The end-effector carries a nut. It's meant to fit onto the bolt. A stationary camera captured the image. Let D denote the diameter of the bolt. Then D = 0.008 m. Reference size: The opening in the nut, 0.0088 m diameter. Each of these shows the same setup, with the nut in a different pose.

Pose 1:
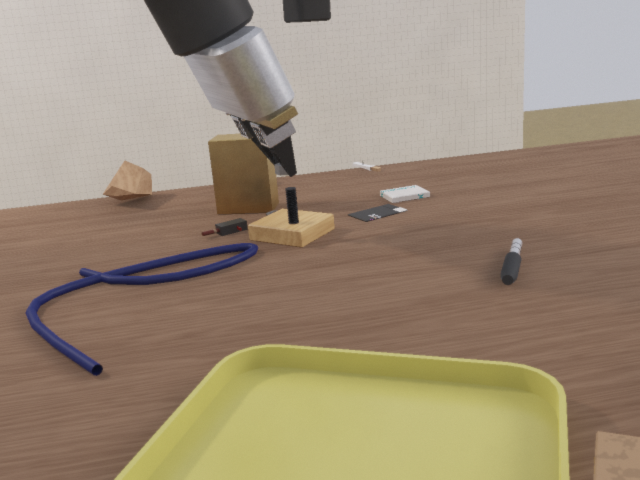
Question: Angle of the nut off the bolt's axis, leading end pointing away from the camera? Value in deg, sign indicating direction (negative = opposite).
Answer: 0
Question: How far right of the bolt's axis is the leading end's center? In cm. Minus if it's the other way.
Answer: -0.23
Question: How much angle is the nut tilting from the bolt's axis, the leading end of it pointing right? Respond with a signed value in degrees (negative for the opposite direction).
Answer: 0
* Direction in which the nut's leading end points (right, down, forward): [0.08, 0.94, 0.32]

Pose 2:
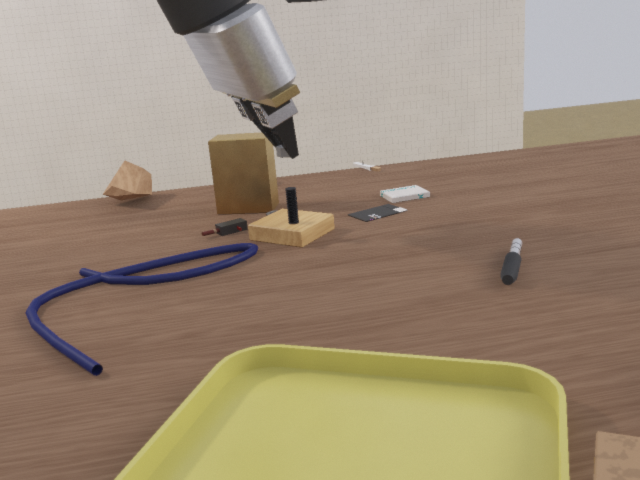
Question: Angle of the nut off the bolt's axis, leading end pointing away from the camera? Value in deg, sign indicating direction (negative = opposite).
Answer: 0
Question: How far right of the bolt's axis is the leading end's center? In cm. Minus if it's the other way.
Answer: 0.00
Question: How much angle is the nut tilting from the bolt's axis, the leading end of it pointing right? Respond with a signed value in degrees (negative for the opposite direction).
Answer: 0
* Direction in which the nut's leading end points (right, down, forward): [0.08, 0.94, 0.32]

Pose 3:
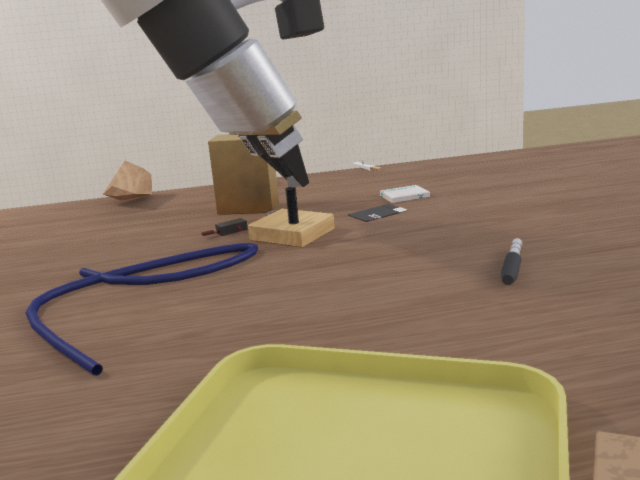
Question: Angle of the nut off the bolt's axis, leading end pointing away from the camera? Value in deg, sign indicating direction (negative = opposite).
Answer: -6
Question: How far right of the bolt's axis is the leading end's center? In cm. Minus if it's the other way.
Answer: 0.59
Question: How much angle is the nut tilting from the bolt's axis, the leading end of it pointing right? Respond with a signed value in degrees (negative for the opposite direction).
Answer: 7
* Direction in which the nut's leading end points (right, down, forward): [0.20, 0.95, 0.23]

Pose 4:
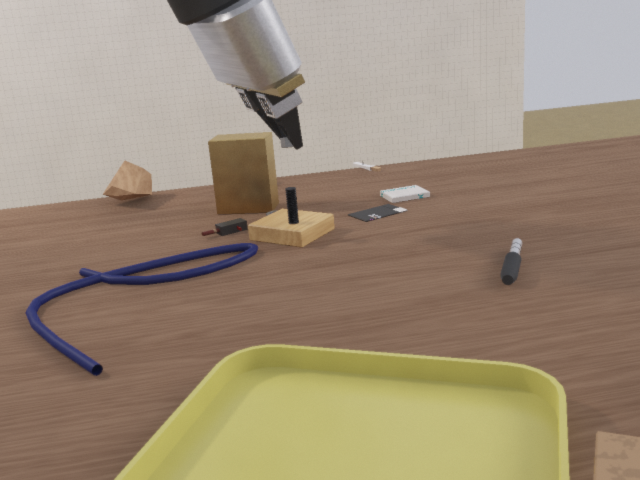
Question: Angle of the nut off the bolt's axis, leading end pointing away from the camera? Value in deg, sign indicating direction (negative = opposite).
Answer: -8
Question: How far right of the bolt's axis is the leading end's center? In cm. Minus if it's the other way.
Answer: 0.37
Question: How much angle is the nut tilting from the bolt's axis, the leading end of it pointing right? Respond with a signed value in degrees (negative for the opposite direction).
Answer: 2
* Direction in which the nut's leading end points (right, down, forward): [0.12, 0.98, 0.18]

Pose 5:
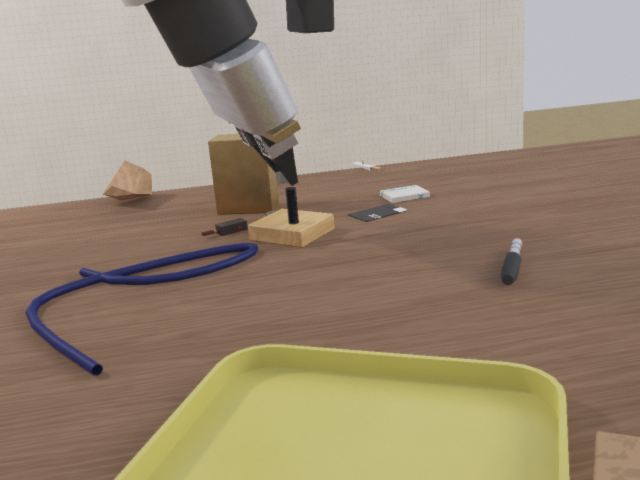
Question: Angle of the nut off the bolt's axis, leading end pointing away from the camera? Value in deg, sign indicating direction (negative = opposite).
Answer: 0
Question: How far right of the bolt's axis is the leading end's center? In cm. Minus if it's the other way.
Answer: -0.20
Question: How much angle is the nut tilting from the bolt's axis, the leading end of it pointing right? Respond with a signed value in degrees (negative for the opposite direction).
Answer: 0
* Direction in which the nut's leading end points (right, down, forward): [0.08, 0.94, 0.32]

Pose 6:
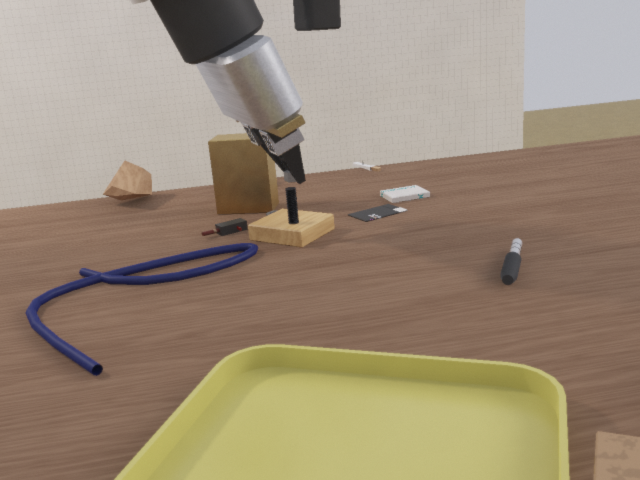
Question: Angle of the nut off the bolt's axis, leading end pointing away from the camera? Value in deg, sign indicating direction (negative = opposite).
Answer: -2
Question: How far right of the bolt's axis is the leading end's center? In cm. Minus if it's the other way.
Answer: 0.35
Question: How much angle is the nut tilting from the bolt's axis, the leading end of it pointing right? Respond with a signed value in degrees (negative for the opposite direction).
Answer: 0
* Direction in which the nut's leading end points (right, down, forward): [0.08, 0.96, 0.29]
